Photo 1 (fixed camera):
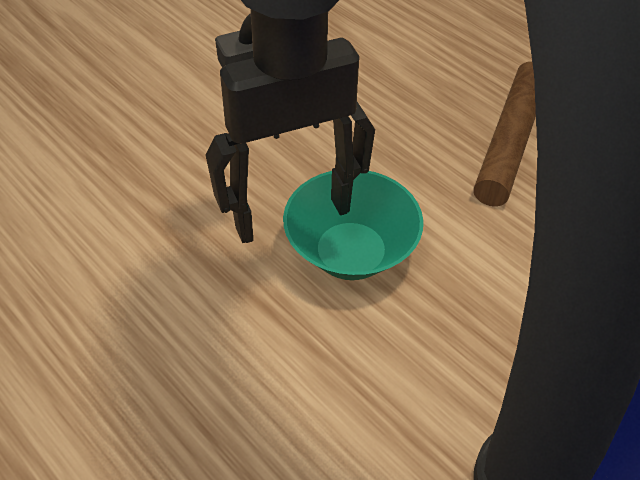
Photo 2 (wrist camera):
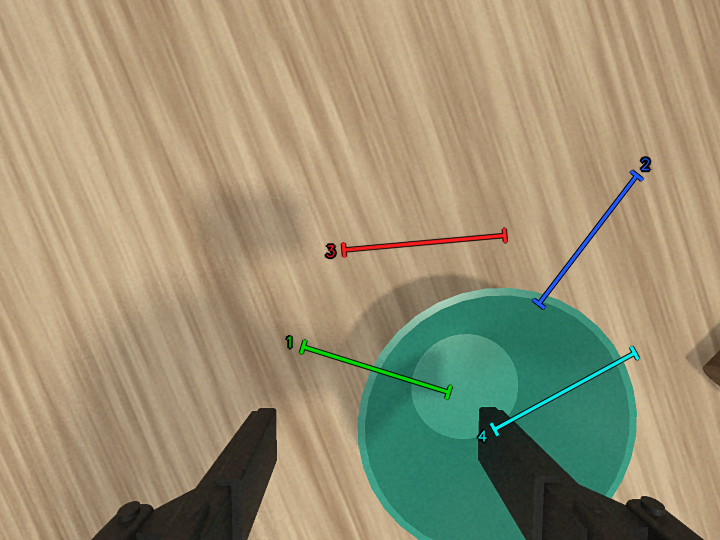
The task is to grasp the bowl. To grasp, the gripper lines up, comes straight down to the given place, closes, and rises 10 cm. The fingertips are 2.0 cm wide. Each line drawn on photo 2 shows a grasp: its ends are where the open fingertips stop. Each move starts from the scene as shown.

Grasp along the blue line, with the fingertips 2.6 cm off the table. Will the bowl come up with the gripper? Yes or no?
No

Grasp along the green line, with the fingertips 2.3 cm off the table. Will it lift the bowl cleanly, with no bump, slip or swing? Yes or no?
No

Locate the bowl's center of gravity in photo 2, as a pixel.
[475, 400]
